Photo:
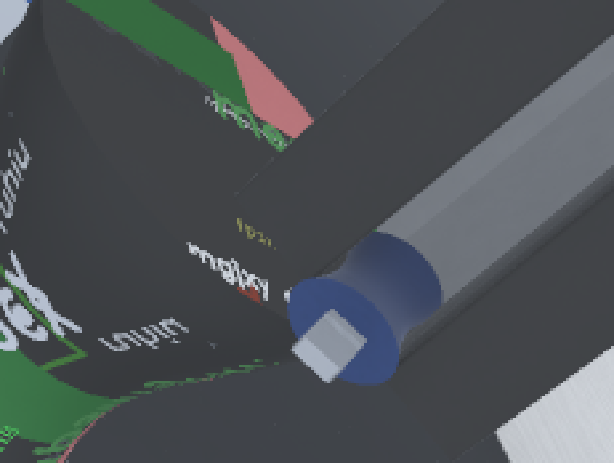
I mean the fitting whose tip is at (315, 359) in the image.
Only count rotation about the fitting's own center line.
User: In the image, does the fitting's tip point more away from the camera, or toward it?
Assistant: toward
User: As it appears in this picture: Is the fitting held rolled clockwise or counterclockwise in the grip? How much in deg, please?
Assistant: 8.3 degrees counterclockwise
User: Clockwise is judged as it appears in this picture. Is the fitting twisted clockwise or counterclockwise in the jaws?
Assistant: counterclockwise
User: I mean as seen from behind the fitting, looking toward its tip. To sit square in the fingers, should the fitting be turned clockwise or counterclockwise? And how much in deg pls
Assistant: 8.3 degrees counterclockwise
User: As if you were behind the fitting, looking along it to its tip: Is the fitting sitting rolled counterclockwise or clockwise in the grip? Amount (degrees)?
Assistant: 8.3 degrees clockwise
